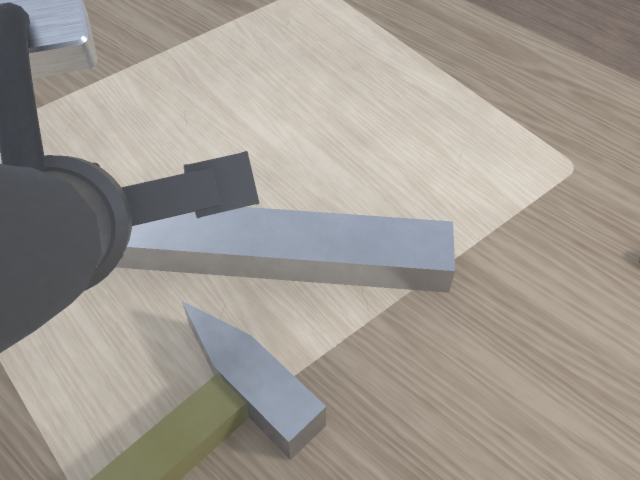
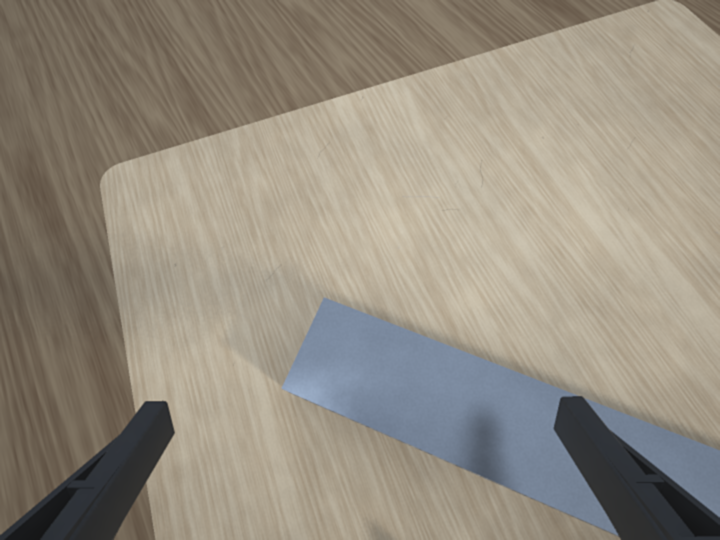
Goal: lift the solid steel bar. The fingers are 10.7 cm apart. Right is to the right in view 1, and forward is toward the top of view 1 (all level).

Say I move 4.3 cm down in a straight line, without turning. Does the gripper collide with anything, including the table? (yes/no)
yes
